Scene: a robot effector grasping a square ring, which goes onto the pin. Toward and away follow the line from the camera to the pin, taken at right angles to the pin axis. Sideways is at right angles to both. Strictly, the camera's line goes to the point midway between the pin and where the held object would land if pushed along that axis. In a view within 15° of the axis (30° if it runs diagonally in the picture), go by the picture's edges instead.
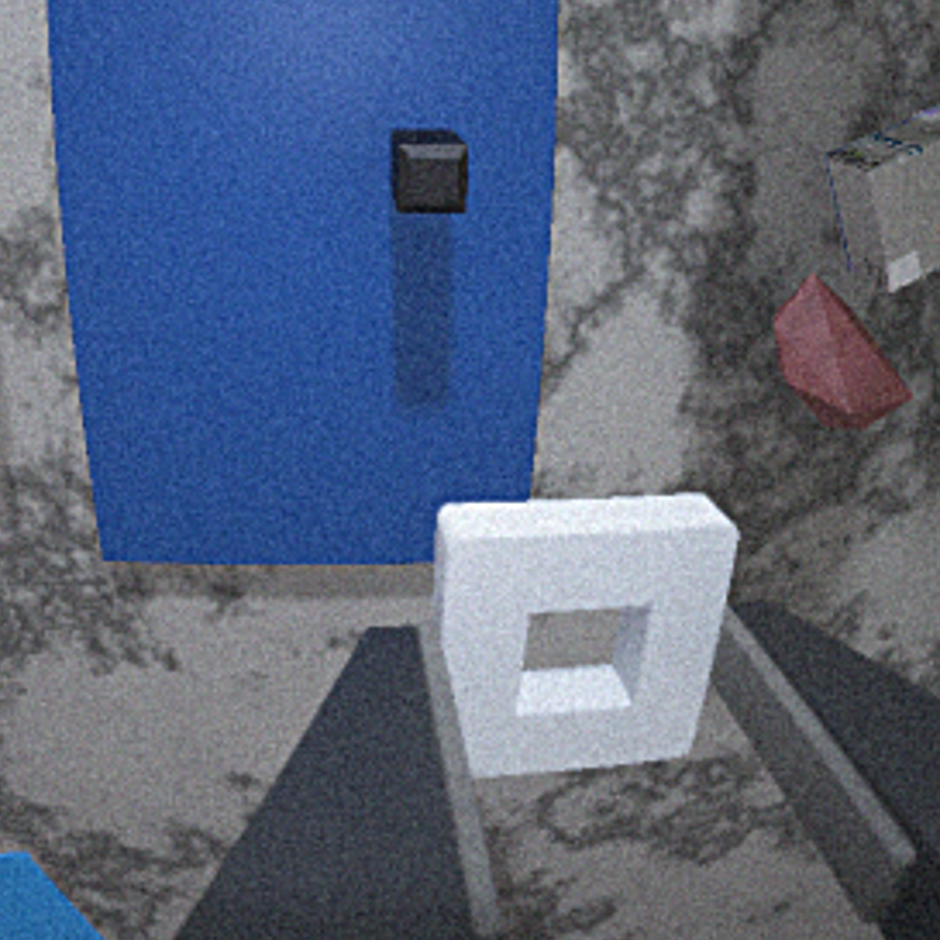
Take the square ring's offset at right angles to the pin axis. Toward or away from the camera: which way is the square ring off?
Away from the camera
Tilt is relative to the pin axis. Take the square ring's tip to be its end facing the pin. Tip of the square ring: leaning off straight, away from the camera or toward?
Away
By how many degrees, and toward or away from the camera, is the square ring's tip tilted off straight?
6 degrees, away from the camera.
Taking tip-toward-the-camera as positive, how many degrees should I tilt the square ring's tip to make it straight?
6 degrees
